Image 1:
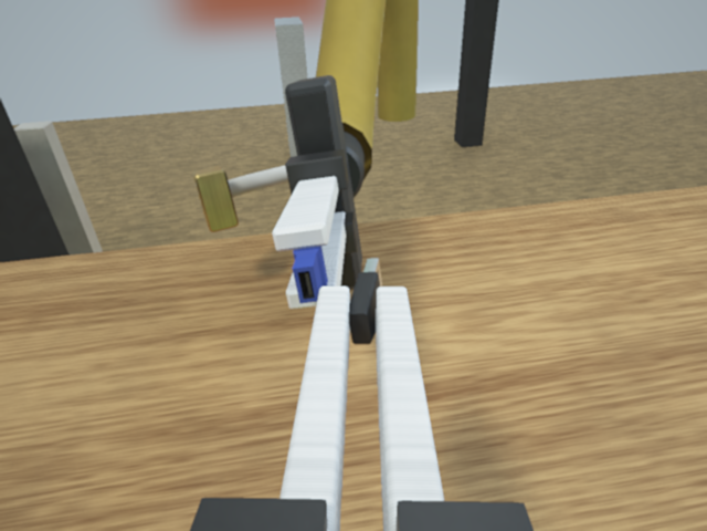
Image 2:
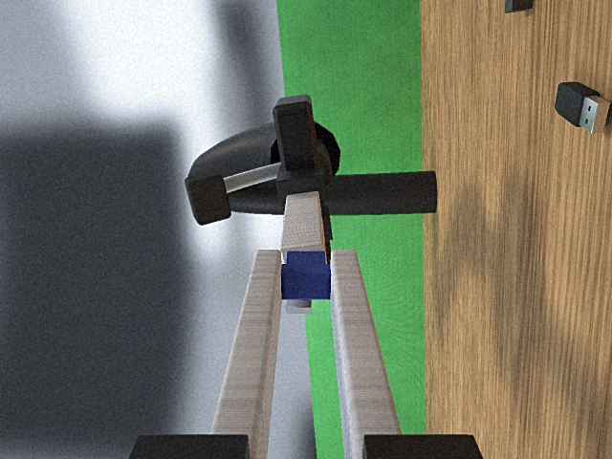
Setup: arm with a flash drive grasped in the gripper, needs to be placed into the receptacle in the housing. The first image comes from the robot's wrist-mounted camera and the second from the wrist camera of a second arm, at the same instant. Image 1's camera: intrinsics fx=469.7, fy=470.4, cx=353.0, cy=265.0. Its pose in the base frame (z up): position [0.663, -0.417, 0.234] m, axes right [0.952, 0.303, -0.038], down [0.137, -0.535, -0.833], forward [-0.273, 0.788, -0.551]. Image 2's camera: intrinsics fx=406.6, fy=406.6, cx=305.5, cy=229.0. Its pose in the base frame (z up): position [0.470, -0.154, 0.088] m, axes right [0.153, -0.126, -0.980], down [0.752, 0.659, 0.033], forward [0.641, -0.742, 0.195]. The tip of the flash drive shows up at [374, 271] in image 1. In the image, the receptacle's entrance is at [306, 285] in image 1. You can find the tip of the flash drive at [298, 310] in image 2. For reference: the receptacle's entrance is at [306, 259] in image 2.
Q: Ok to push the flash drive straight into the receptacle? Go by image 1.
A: No. Swing the flash drive's rear end 8° to the right and 7° nearer to the camera, pivoting on its tip. Move the flash drive 26.7 mm to the left and 10.7 mm further from the camera. Then slide it straight in.

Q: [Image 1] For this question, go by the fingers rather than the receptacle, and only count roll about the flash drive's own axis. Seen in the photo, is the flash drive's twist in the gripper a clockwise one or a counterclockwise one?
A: It's a counterclockwise twist.
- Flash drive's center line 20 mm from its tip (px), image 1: [367, 299]
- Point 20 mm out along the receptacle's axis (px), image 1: [300, 309]
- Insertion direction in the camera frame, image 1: [0.02, -0.41, 0.91]
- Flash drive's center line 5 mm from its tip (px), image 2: [299, 303]
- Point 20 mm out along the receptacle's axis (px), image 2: [306, 239]
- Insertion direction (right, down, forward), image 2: [0.00, 0.40, -0.92]
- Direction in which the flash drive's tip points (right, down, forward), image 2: [-0.07, 0.54, -0.84]
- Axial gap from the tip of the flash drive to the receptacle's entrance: 2.8 mm
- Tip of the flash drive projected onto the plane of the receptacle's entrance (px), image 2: [298, 314]
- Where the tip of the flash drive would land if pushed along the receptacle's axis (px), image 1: [374, 268]
